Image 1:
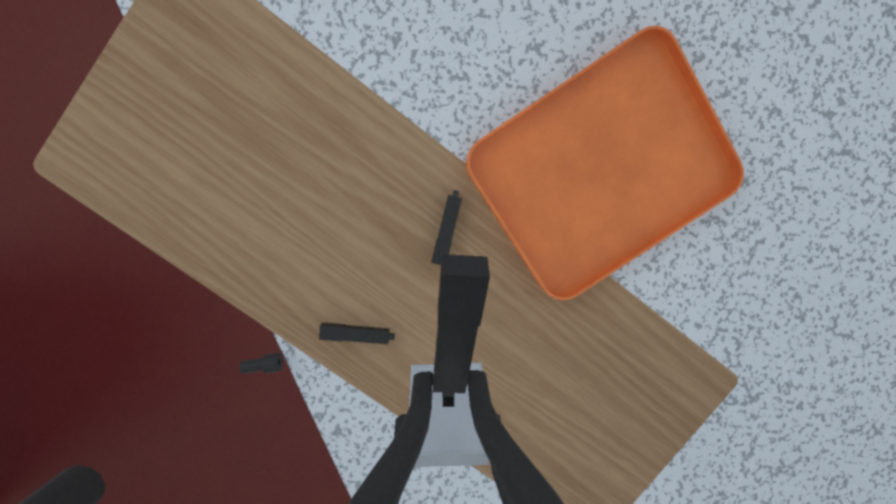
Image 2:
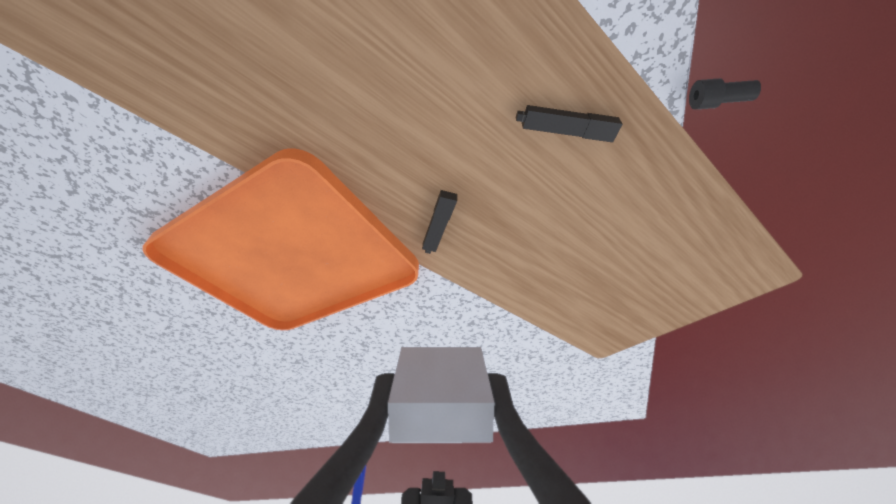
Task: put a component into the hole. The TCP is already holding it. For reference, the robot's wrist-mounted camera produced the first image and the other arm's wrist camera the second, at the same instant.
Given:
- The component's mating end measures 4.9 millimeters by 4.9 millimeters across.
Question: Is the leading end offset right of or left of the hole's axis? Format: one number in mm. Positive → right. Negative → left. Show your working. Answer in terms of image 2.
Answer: Leading end at (439, 476), hole at (439, 406)
Gap along the axis ≈ 25.5 mm
Pushed straight in, it lands at (439, 417)
Its miss has a component of 0.2 px left
Scale that way ≈ 2.57 px/mm
Offset = 0.2 / 2.57 = 0.1 mm
Answer: -0.1

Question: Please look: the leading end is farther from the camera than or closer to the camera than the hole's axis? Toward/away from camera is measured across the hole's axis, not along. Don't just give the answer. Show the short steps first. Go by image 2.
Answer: Image 2: leading end at (439, 476), hole at (439, 406)
Image 1: leading end at (448, 391), hole at (448, 401)
Let g be the gap along the axis, d the offset away from image 2's camera, and s the offset to the right in image 2
s ≈ -0.1 mm
In image 2 it looks 25.5 mm out along the axis: 0.84 g - 0.55 d = 25.5
In image 1 it looks 3.7 mm out along the axis: 0.42 g + 0.91 d + 0.01 s = 3.7
Solving: g = 25.4 mm, d = -7.6 mm
Answer: Closer

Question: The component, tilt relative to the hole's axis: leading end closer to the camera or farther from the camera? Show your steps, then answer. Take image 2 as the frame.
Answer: Leading end at (439, 476)
10 mm back along its center line: (436, 496)
If it were straight, that would be at (439, 498)
The difference has a component of 1.6 px farther from the camera
At about 2.08 px/mm, that's 1.6 / 2.08 = 0.8 mm
Its back end leans asin(0.8 / 10) = 5° that way, so its leading end points closer to the camera
Answer: Closer
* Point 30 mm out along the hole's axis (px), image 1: (447, 368)
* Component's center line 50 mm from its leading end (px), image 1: (459, 306)
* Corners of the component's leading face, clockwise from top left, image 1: (441, 385), (454, 385), (454, 397), (441, 396)
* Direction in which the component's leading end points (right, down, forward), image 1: [-0.07, 0.77, 0.64]
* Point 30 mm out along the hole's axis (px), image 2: (439, 471)
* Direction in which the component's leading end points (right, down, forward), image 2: [0.10, -0.96, -0.27]
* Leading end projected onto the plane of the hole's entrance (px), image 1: (448, 417)

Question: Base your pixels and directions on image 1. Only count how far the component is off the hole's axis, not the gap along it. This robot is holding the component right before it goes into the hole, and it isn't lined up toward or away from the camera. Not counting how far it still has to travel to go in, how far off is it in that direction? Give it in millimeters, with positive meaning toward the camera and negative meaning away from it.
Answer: +7.6 mm
